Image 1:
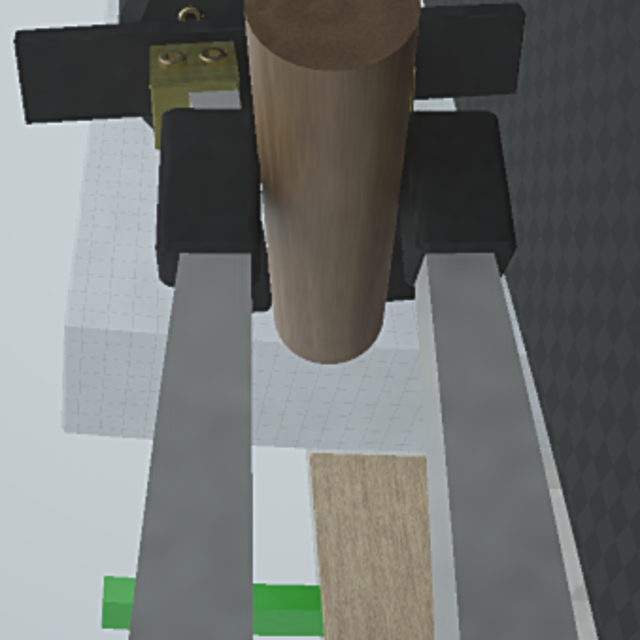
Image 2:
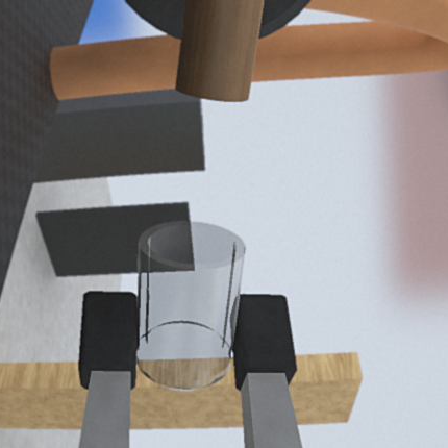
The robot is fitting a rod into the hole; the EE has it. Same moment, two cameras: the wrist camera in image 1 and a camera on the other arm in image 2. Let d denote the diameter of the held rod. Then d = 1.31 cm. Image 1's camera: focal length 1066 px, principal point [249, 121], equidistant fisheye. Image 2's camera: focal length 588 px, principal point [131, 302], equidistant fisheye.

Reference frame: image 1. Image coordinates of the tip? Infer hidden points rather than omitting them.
[328, 313]

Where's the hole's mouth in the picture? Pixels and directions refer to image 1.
[328, 222]

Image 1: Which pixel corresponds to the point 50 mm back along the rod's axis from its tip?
[332, 51]

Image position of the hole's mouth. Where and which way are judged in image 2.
[192, 243]

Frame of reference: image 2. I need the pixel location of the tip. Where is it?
[212, 92]

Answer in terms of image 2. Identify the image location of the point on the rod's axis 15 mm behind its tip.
[223, 9]

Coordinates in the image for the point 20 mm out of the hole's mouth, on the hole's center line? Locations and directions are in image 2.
[200, 115]

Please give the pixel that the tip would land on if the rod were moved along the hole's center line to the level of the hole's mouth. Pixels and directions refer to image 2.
[205, 190]

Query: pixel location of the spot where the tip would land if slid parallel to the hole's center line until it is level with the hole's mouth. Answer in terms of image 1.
[317, 369]

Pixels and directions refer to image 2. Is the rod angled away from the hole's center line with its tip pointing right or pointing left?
left

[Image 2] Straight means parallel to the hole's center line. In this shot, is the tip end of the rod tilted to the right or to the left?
It's tilted to the left.

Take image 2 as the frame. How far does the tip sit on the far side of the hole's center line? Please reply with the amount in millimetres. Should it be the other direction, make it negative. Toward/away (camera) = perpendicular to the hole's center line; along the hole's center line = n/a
22.7
